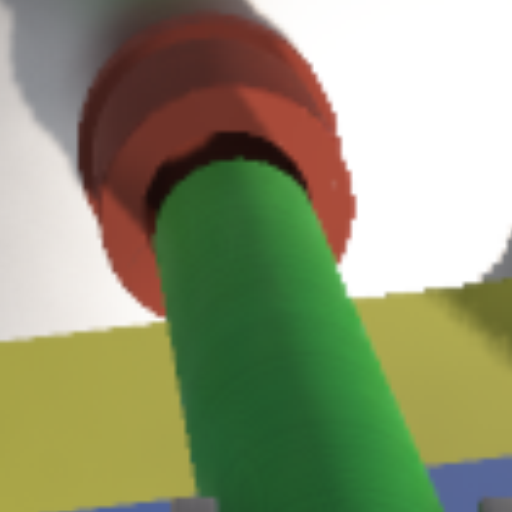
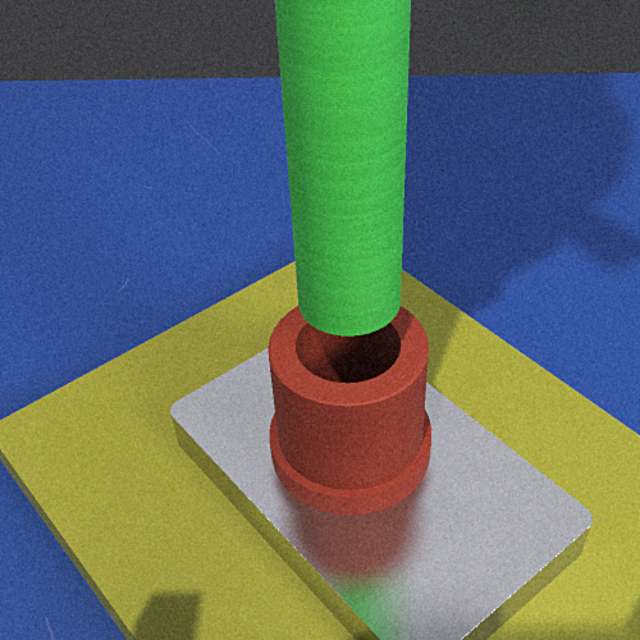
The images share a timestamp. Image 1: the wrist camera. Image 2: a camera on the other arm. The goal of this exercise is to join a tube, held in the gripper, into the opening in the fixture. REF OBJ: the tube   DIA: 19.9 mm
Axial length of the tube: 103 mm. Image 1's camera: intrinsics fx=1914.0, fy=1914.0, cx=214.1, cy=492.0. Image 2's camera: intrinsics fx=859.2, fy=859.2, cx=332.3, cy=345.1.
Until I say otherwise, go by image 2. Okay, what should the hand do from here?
It's lined up and straight, so push it straight in.
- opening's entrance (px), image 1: x=227, y=214
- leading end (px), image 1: x=236, y=239
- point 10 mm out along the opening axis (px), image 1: x=234, y=239
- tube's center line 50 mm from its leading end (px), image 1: x=284, y=400
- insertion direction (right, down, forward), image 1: [-0.08, -0.43, 0.90]
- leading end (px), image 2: x=349, y=300
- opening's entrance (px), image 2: x=348, y=344
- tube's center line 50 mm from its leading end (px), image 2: x=344, y=56
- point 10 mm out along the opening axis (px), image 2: x=347, y=307
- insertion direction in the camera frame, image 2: [0.03, 0.71, 0.71]
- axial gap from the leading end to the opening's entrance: 11.7 mm
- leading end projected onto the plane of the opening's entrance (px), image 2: x=350, y=343
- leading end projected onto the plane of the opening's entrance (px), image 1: x=227, y=210
